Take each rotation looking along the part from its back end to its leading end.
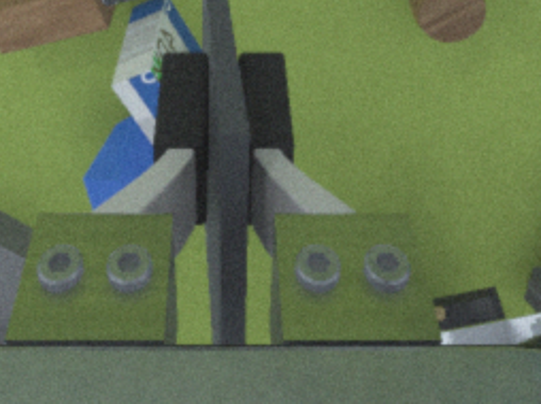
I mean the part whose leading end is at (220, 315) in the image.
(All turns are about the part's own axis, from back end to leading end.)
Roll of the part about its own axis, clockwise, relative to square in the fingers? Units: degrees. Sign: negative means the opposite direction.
-4

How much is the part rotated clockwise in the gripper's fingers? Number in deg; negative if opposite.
-4

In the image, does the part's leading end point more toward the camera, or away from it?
away
